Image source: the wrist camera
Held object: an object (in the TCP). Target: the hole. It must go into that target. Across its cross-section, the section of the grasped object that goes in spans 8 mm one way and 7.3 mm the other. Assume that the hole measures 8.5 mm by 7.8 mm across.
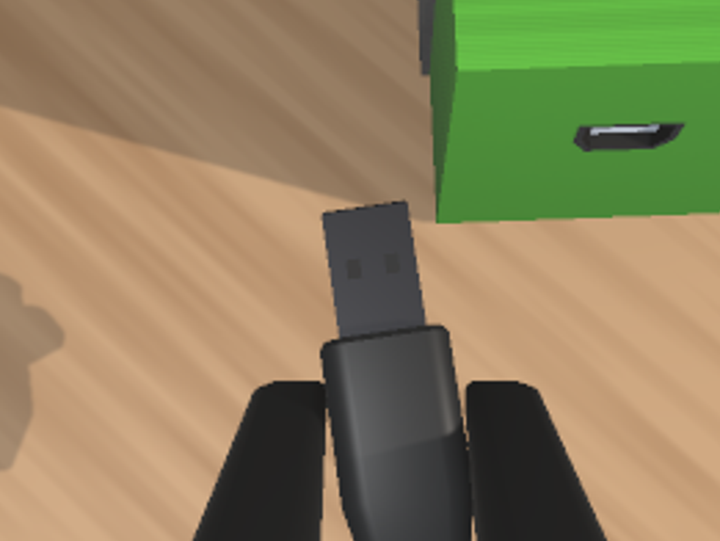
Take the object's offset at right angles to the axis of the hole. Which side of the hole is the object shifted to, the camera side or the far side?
The camera side, 3.9 mm.

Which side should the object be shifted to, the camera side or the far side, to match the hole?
The far side, 3.9 mm.

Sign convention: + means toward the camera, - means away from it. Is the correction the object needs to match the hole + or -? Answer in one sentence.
The correction is -.

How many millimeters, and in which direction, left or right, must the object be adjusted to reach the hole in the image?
25.2 mm, right

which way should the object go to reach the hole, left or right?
right

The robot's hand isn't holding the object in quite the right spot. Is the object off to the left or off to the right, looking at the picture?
It's off to the left.

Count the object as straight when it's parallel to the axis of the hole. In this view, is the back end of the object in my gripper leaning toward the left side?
No
